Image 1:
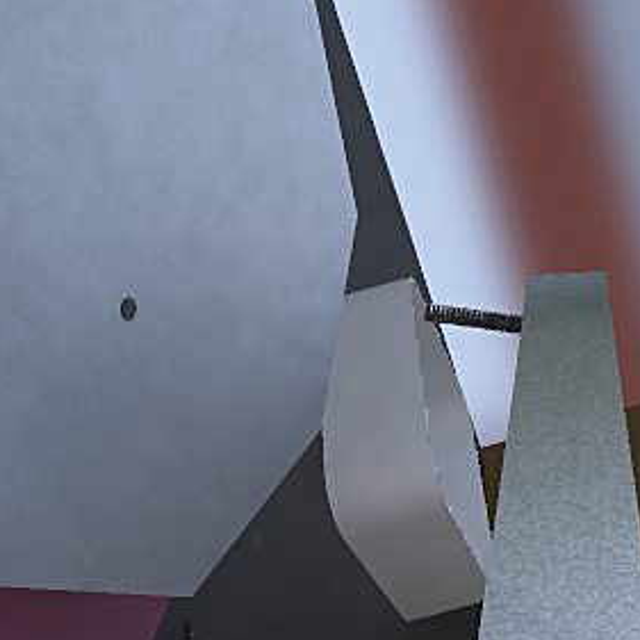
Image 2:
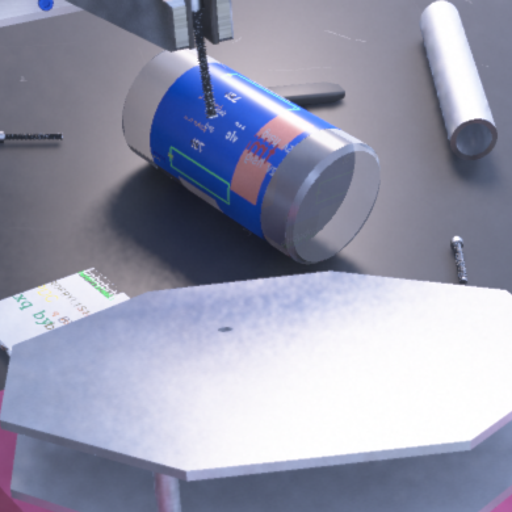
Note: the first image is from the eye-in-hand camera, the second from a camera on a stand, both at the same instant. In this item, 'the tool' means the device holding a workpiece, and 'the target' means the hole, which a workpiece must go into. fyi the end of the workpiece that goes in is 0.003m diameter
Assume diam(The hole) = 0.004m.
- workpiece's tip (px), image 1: x=426, y=311
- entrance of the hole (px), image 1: x=128, y=309
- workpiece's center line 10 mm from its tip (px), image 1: x=487, y=320
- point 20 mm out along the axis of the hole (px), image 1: x=235, y=310
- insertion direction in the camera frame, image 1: [-0.97, 0.00, 0.24]
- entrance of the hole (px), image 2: x=225, y=329
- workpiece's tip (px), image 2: x=212, y=117
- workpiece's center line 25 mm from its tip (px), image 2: x=194, y=7
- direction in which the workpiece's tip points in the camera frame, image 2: [0.19, 0.92, 0.33]
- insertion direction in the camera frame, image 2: [0.11, 0.91, 0.40]
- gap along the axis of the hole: 53 mm
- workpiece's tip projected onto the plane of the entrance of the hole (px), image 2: x=226, y=328
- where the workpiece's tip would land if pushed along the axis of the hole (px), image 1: x=126, y=307

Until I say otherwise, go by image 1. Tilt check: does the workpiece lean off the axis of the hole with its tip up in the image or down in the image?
up

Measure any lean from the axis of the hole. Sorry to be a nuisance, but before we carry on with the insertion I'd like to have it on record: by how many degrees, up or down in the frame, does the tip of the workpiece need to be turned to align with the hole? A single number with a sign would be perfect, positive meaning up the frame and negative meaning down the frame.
-6°

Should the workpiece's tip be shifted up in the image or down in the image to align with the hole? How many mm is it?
0 mm
